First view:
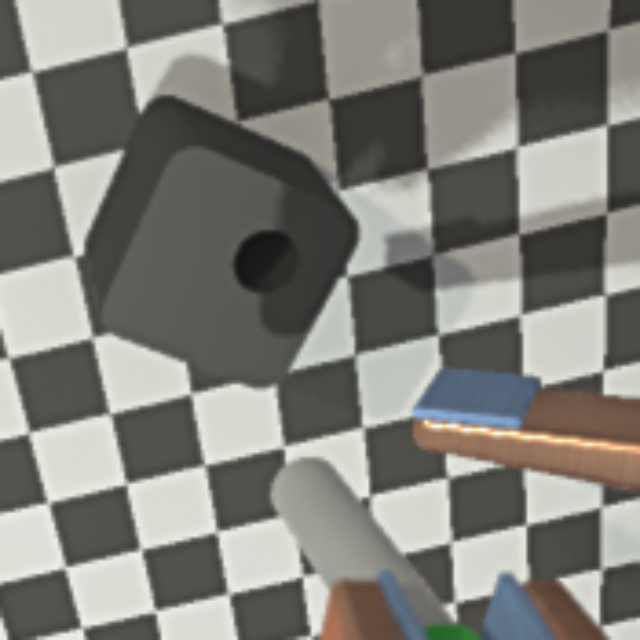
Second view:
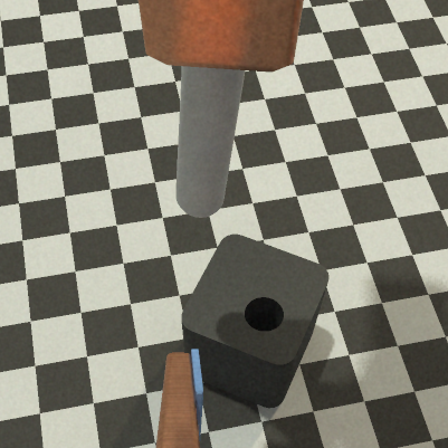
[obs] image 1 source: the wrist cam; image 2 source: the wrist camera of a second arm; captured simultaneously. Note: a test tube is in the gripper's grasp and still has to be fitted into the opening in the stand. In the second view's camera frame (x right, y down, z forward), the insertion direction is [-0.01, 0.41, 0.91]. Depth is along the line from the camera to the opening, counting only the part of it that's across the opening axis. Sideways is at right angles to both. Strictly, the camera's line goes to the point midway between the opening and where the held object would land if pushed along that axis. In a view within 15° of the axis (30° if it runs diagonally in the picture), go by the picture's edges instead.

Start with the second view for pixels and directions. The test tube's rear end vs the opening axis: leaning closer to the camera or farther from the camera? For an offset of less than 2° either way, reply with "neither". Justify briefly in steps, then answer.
If it were straight, the test tube would be seen about 40° from end-on
It's seen about 37° from end-on
Its rear end leans 40 - 37 = 3° closer to the camera, so its tip points farther from the camera
Answer: Closer
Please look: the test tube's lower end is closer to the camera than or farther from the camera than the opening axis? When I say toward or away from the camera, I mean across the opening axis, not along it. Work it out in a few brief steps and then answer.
The second view: tip at (199, 199), opening at (264, 314)
The first view: tip at (303, 486), opening at (265, 262)
Let g be the gap along the axis, d the offset away from the second view's camera, and s the offset to the right in the second view
s ≈ -15.4 mm
In the second view it looks 20.1 mm out along the axis: 0.51 g + 0.86 d + 0.08 s = 20.1
In the first view it looks 27.2 mm out along the axis: 0.41 g - 0.52 d - 0.75 s = 27.2
Solving: g = 39.7 mm, d = 1.2 mm
Answer: Farther
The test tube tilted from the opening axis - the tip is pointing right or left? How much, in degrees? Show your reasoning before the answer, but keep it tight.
Tip at (199, 199)
20 mm back along its center line: (207, 123)
If it were straight, that would be at (197, 116)
The difference has a component of 11.2 px right
At about 6.13 px/mm, that's 11.2 / 6.13 = 1.8 mm
Its rear end leans asin(1.8 / 20) = 5° that way, so its tip points left
Answer: 5° left
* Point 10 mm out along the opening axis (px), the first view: (279, 287)
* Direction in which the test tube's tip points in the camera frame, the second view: [-0.10, 0.35, 0.93]
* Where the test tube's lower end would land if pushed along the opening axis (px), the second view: (203, 306)
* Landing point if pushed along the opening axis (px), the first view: (245, 358)
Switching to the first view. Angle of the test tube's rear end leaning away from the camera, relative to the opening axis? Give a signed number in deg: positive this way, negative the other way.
-3
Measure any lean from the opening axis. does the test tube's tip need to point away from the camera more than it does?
no
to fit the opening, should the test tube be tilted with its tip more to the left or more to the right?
right
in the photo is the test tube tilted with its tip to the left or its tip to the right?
left
